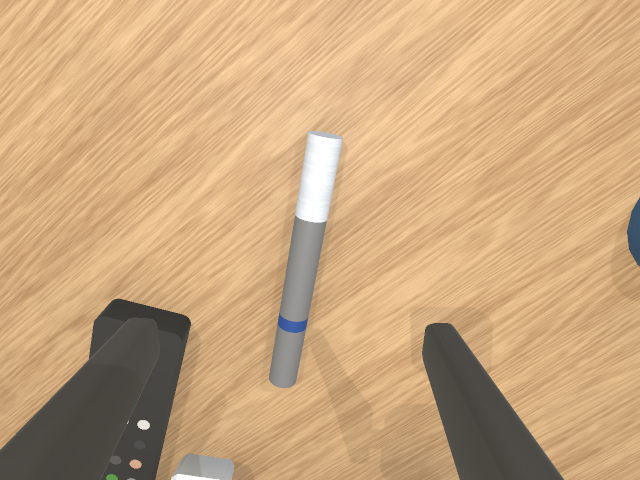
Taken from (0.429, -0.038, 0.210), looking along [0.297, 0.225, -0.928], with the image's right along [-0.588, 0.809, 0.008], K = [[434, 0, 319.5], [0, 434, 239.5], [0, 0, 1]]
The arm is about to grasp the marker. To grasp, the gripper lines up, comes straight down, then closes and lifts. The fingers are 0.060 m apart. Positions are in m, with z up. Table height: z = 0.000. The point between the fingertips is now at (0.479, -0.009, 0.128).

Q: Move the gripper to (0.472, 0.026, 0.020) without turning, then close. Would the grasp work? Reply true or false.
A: false
